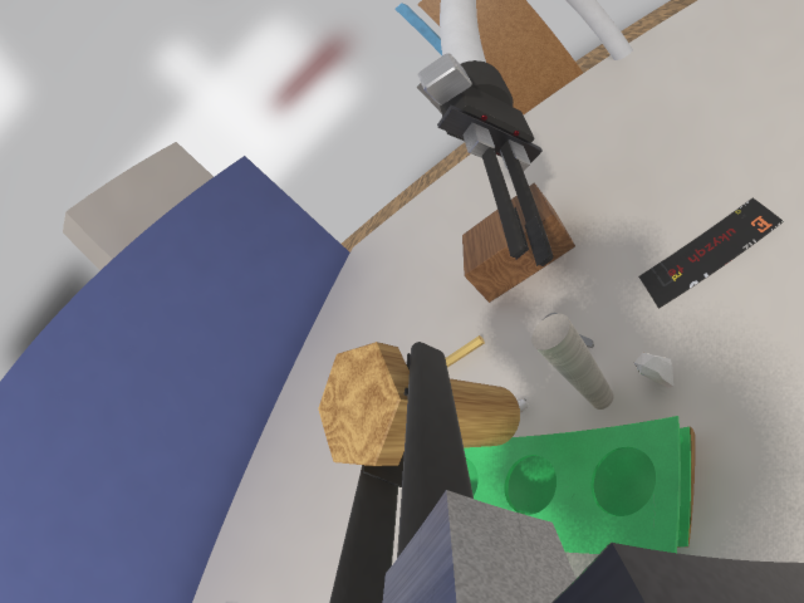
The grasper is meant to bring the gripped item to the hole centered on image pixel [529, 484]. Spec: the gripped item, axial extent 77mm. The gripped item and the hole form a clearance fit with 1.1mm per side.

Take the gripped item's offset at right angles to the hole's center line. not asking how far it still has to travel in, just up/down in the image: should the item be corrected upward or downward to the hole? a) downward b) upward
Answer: a
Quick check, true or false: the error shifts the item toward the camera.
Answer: False
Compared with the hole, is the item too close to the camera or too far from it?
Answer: Too far
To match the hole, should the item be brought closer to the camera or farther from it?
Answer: Closer
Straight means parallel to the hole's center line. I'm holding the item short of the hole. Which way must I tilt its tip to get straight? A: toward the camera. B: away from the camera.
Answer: A
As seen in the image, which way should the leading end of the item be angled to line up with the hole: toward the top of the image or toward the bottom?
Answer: bottom
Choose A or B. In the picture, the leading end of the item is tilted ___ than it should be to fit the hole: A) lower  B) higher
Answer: B
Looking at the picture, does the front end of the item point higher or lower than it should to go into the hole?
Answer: higher
